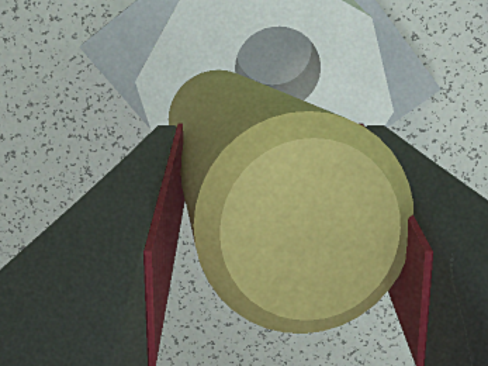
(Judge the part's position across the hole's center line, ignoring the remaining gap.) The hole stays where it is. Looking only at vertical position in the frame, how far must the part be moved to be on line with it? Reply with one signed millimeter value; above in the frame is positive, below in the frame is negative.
+0.8 mm
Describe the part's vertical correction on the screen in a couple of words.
Move it up
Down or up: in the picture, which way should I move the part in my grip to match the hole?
up
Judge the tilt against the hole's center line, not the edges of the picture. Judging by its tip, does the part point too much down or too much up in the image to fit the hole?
down
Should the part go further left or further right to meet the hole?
right
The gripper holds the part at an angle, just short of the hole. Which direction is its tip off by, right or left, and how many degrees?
Left, 7 degrees
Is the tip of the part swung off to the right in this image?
No.
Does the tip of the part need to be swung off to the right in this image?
Yes.
